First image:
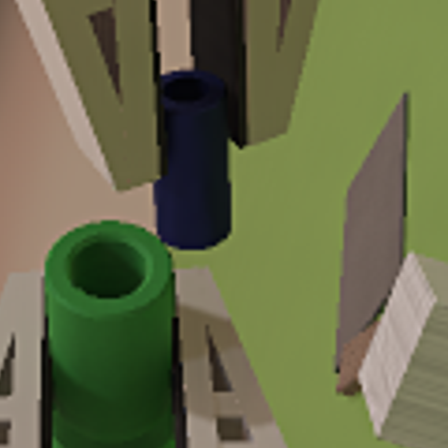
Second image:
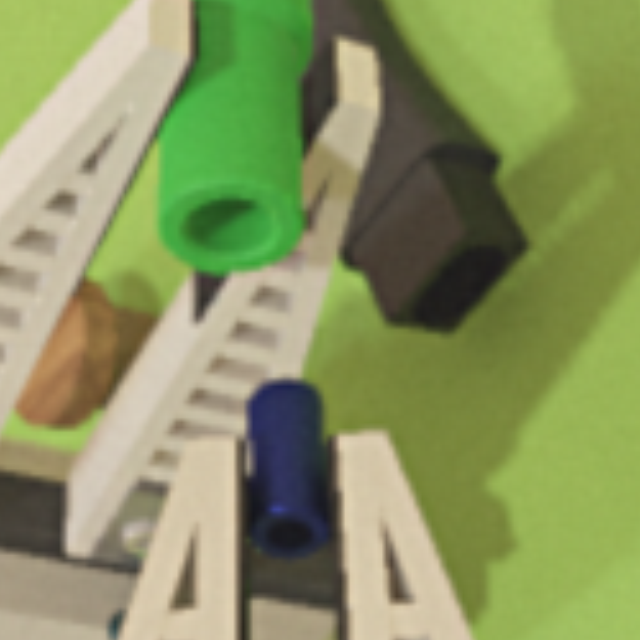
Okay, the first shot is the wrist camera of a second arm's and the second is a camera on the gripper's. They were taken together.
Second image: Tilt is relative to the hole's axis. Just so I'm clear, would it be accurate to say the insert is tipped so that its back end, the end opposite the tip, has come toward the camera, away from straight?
Yes

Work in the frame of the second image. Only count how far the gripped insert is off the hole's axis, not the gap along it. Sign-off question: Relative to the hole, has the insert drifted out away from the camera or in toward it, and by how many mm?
Out away from the camera, 9 mm

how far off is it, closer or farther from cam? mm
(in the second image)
farther, 9 mm

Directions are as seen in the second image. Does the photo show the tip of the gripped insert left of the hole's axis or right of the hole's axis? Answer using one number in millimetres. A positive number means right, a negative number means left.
4

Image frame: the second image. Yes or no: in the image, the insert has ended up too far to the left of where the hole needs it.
No
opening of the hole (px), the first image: (108, 265)
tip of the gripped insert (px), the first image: (193, 226)
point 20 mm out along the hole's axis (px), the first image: (104, 113)
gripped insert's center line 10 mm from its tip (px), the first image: (188, 132)
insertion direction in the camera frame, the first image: [0.04, 0.72, 0.69]
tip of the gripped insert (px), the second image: (285, 403)
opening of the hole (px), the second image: (230, 230)
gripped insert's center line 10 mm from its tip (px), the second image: (288, 494)
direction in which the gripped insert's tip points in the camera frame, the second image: [-0.01, -0.67, 0.74]
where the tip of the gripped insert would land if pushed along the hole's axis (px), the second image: (281, 292)
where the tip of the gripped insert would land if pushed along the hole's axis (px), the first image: (189, 313)
